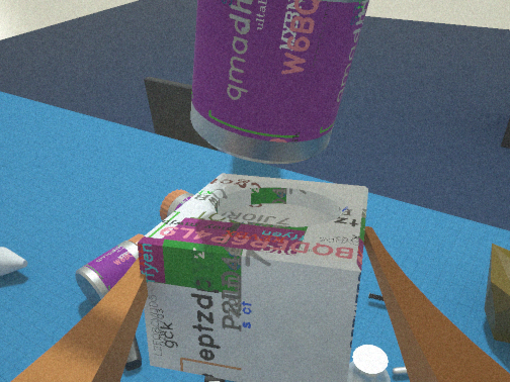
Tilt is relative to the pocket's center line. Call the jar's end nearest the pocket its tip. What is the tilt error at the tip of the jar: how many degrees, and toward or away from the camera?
15.5° away from the camera

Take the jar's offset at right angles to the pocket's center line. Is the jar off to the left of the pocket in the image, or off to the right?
It's off to the left.

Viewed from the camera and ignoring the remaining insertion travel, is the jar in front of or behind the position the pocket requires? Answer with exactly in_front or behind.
in_front

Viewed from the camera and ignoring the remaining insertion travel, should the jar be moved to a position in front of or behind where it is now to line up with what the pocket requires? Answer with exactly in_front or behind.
behind

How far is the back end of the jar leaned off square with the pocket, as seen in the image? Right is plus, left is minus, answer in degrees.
8.4°

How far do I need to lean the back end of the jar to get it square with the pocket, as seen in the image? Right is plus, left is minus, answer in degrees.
-8.4°
